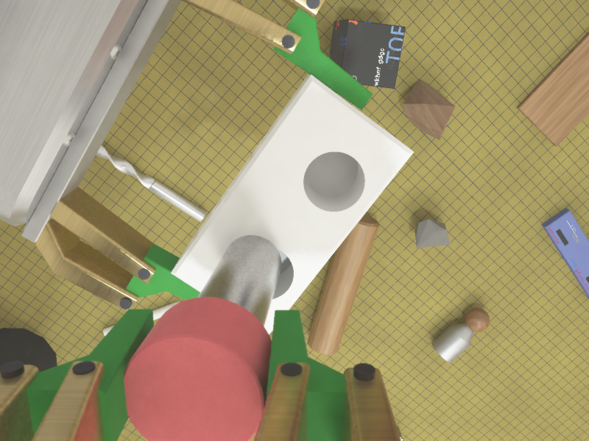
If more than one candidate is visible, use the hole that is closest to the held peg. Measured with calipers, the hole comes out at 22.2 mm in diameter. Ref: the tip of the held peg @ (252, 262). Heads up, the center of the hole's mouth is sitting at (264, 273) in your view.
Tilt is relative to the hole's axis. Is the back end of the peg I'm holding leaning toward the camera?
No.
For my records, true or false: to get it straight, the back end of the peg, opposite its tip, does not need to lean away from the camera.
True
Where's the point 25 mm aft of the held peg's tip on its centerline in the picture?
(240, 290)
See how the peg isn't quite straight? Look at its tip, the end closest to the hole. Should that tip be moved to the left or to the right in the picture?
Left
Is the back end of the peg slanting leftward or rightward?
It slants leftward.
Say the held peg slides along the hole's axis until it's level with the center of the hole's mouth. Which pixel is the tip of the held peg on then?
(252, 261)
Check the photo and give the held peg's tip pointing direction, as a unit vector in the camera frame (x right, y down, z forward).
[0.09, -0.30, 0.95]
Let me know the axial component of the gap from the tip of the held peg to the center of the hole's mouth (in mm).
1.1
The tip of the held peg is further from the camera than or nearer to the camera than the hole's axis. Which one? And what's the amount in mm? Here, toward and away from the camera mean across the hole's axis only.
3.8 mm nearer
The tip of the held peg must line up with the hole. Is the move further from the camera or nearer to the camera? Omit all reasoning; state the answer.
Further
